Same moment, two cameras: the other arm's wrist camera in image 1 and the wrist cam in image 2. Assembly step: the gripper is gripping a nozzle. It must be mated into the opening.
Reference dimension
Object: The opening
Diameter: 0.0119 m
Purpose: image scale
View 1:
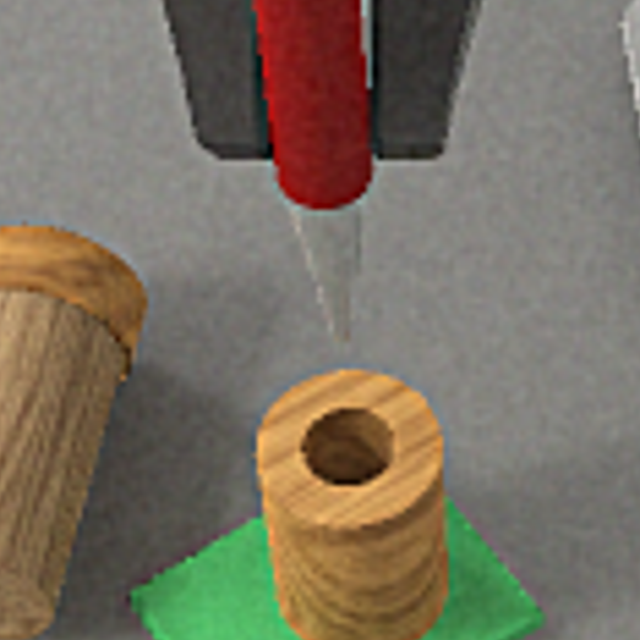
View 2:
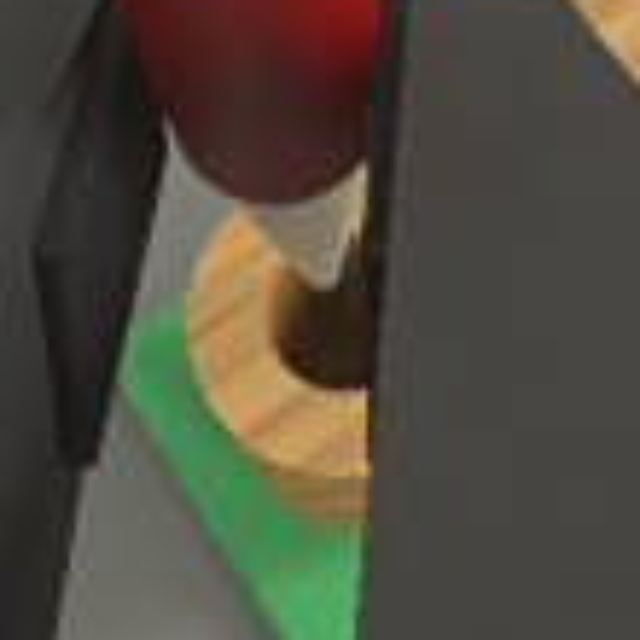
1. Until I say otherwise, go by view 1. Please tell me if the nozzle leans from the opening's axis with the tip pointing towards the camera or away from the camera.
Away
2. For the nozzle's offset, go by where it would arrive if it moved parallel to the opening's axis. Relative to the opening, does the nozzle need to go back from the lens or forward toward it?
Forward toward the lens, 2 mm.
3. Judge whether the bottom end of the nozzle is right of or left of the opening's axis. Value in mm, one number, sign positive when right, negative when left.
0
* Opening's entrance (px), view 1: [348, 446]
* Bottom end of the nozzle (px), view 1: [341, 335]
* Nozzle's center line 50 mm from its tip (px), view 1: [313, 59]
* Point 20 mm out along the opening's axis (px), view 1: [339, 352]
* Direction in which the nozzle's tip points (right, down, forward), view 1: [0.05, 0.59, 0.80]
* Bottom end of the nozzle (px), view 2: [323, 273]
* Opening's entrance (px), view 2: [344, 311]
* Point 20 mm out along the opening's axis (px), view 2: [326, 241]
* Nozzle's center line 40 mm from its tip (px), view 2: [262, 34]
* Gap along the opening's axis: 20 mm
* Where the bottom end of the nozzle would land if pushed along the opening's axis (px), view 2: [342, 340]
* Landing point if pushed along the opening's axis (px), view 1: [350, 432]
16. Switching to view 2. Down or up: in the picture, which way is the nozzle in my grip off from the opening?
down
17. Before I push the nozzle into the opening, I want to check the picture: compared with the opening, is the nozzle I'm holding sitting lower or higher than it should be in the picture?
lower
